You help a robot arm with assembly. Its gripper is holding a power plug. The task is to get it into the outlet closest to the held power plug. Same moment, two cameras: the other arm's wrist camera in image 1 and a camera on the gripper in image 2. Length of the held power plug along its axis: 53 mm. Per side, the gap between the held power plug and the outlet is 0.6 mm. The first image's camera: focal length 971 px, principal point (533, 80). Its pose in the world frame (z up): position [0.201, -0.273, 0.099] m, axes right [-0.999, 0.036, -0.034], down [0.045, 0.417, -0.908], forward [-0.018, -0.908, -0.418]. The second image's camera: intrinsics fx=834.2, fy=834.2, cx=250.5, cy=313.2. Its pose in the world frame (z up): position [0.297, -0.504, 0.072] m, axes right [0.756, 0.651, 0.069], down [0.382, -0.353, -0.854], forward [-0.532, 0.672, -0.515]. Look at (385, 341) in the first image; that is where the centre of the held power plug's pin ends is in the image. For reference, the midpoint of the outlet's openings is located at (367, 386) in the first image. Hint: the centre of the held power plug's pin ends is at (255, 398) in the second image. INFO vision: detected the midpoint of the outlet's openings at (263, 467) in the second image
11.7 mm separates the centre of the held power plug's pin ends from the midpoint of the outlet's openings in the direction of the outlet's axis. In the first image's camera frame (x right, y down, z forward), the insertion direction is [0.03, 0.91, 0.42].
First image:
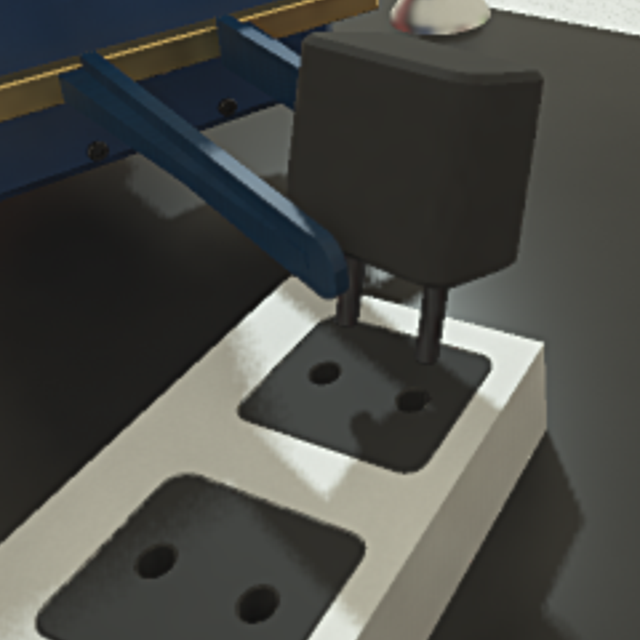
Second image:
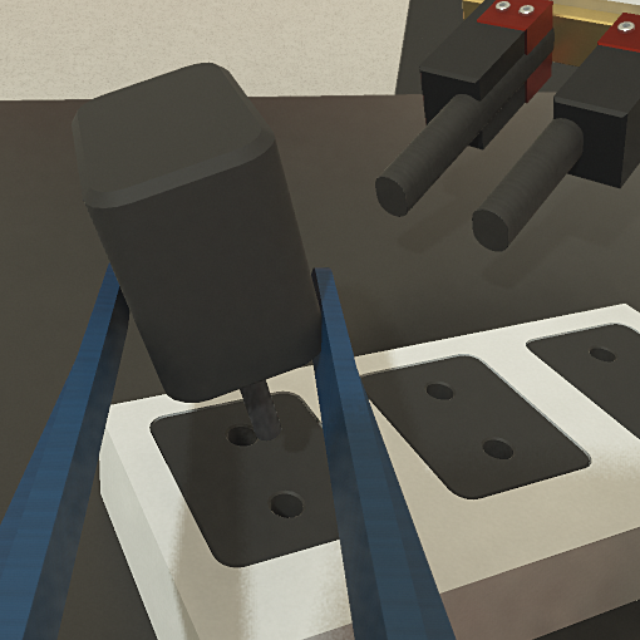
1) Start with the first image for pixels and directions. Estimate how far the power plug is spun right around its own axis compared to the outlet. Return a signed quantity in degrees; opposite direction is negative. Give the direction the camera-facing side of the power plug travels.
-10
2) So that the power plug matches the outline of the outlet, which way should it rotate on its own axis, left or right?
Right
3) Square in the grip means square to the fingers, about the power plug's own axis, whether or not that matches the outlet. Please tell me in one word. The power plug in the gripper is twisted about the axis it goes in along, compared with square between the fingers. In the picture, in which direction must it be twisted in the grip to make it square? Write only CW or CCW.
CW
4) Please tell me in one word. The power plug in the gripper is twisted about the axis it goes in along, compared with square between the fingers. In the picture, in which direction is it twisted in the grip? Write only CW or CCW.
CCW
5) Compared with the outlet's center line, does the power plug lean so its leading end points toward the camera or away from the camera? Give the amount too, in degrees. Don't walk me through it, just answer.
Toward, 14°
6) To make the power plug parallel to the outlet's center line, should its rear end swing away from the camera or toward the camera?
Toward
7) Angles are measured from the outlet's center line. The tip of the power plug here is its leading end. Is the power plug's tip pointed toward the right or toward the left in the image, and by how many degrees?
Toward the left, 14°
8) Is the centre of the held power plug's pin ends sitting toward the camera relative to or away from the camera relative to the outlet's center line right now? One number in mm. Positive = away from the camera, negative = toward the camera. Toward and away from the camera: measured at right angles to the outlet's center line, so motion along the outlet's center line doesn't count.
-2.8
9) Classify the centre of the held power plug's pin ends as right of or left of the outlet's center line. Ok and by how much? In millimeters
Right, 4.1 mm
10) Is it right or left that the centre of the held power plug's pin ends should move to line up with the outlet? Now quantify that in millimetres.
Left, 4.1 mm
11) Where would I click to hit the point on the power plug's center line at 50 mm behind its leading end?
(421, 66)
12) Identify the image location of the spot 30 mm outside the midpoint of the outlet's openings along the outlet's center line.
(349, 250)
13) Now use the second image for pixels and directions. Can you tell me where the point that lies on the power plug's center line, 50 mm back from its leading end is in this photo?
(166, 136)
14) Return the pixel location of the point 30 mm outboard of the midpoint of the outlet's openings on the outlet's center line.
(278, 322)
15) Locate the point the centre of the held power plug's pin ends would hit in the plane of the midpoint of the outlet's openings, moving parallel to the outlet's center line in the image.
(251, 450)
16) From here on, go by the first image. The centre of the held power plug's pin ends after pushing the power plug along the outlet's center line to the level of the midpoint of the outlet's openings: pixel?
(391, 392)
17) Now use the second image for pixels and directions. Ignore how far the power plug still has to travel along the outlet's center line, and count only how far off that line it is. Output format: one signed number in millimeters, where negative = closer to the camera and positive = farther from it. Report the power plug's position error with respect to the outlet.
4.3
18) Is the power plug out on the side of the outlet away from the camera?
Yes
